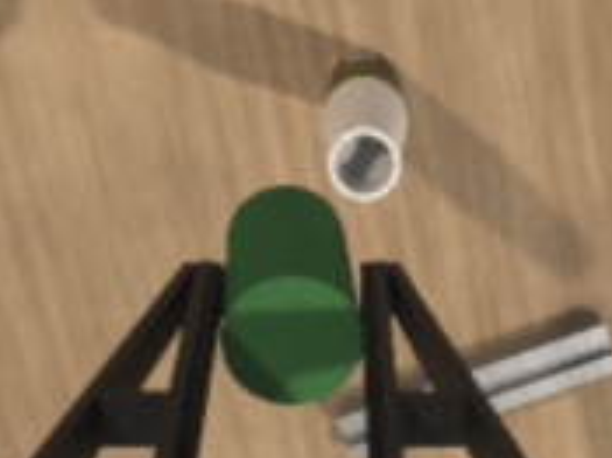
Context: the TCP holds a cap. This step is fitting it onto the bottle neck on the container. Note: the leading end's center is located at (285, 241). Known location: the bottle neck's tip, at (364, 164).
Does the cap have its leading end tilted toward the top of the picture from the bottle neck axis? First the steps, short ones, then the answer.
Leading end at (285, 241)
30 mm back along its center line: (292, 337)
If it were straight, that would be at (269, 302)
The difference has a component of 35.8 px toward the bottom of the picture
At about 8.56 px/mm, that's 35.8 / 8.56 = 4.2 mm
Its back end leans asin(4.2 / 30) = 8° that way, so its leading end points toward the top of the picture
Answer: Yes
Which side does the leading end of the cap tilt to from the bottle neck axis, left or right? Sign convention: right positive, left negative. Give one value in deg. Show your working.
Leading end at (285, 241)
30 mm back along its center line: (292, 337)
If it were straight, that would be at (269, 302)
The difference has a component of 21.5 px right
At about 8.93 px/mm, that's 21.5 / 8.93 = 2.4 mm
Its back end leans asin(2.4 / 30) = 5° that way, so its leading end points left
Answer: -5
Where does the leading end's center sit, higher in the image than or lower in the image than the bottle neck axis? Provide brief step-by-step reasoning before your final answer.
Leading end at (285, 241), bottle neck at (364, 164)
Gap along the axis ≈ 31.1 mm
Pushed straight on, it lands at (297, 195)
Its miss has a component of 31.4 px toward the bottom of the picture
Scale that way ≈ 6.31 px/mm
Offset = 31.4 / 6.31 = 5.0 mm
Answer: Lower
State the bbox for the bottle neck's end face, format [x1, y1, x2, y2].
[327, 128, 401, 200]
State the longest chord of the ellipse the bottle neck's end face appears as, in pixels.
73
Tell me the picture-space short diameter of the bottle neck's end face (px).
72
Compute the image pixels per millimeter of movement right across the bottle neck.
6.4
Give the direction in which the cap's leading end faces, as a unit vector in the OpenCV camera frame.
[-0.06, -0.41, 0.91]
